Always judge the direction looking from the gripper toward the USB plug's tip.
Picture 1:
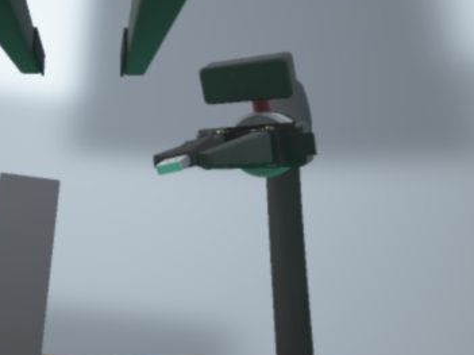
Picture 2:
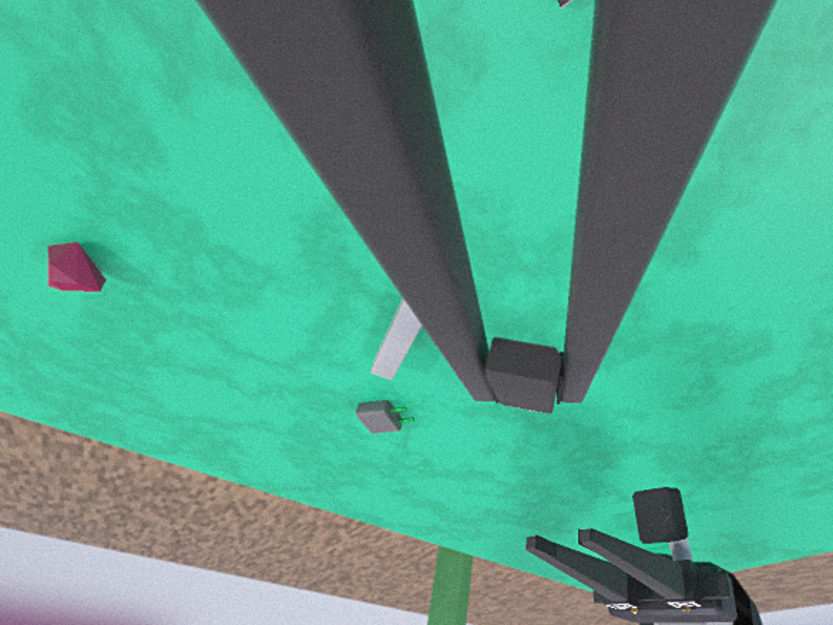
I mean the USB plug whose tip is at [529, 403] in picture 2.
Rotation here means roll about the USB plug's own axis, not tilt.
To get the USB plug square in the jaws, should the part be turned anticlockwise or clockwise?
Anticlockwise
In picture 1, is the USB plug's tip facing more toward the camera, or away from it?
Toward
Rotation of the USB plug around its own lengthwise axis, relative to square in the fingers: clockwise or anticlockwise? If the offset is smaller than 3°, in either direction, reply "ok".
Clockwise
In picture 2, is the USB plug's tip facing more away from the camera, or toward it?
Away
